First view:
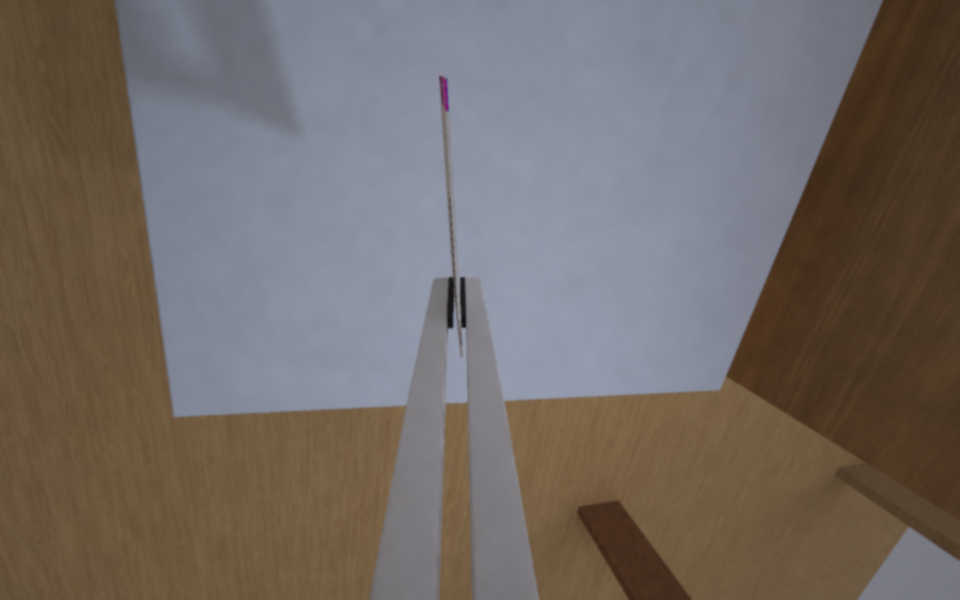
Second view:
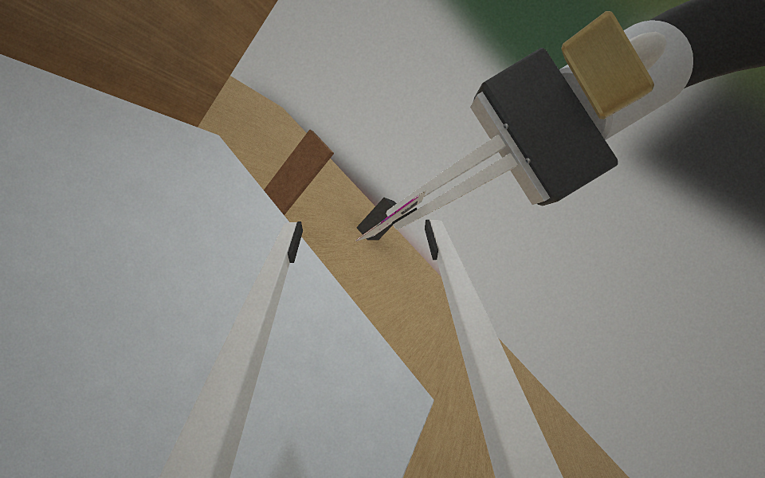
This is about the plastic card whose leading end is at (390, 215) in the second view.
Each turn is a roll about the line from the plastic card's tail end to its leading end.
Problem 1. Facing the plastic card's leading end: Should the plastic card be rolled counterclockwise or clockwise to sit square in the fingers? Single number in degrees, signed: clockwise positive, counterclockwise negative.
+4
